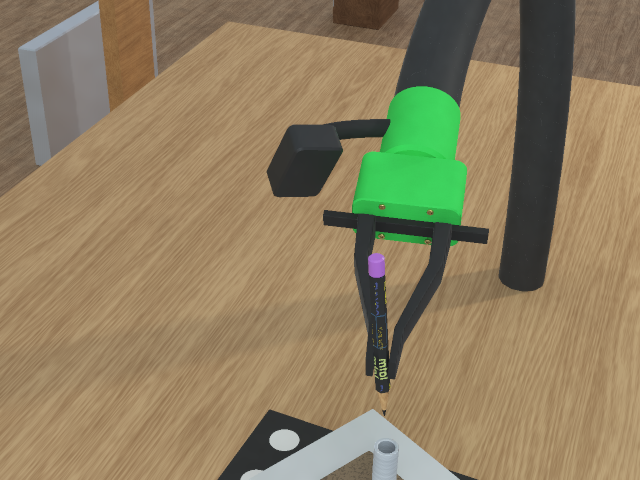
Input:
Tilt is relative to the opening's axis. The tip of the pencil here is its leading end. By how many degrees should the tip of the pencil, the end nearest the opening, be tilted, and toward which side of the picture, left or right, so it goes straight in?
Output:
5.4° to the left

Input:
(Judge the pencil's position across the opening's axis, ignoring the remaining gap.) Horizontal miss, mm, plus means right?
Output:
-3.0 mm
